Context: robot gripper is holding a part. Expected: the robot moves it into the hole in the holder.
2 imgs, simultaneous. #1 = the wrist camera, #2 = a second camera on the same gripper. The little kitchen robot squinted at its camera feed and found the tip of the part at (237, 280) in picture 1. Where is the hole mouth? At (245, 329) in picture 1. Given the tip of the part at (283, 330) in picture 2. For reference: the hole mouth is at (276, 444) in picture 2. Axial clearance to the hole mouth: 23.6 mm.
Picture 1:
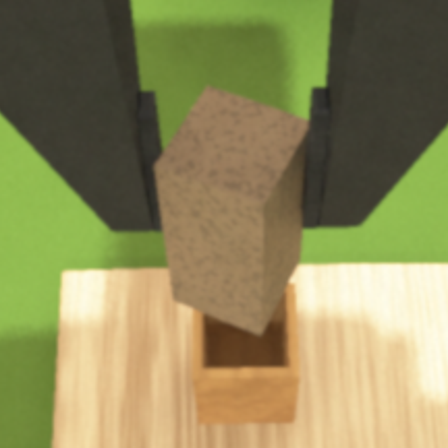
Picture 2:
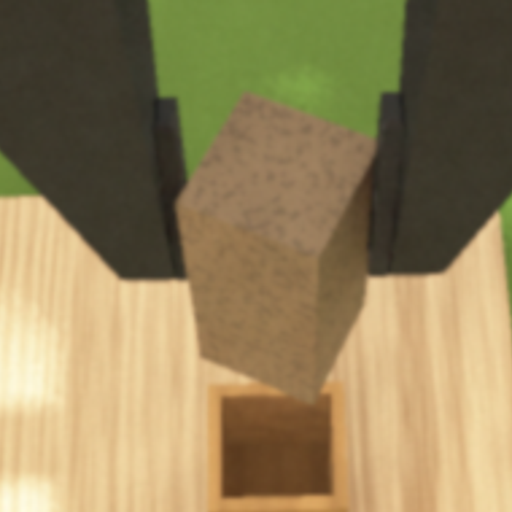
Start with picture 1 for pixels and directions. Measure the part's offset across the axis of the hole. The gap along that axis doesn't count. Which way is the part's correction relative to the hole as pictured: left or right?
Right
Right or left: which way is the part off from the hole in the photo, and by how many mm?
Left, 1 mm
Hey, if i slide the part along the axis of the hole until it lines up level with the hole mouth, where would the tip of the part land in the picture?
(238, 349)
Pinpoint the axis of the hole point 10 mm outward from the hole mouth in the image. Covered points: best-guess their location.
(244, 301)
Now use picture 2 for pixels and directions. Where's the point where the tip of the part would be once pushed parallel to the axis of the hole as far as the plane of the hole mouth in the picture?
(285, 417)
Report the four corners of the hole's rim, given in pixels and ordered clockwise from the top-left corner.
(220, 395), (330, 393), (334, 495), (221, 498)
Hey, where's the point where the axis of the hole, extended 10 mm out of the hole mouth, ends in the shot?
(275, 412)
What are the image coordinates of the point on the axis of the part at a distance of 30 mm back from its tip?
(280, 182)
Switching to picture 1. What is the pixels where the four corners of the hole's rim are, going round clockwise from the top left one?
(202, 293), (285, 291), (289, 367), (202, 368)
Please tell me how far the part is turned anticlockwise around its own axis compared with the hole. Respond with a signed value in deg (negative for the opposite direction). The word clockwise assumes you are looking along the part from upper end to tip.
-26
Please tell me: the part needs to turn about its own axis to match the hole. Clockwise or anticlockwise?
anticlockwise
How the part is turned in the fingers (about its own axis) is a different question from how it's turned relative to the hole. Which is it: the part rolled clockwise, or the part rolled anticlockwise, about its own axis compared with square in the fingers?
clockwise
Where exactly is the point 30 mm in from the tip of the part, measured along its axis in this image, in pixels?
(234, 152)
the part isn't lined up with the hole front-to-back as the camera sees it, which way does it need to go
back, away from the camera
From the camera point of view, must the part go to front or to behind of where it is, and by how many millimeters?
To behind, 4 mm
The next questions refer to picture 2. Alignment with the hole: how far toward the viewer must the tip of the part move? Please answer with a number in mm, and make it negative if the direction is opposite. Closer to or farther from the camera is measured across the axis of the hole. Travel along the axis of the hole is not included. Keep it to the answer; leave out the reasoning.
4
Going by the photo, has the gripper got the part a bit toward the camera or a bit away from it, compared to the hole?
A bit away from the camera, 4 mm.
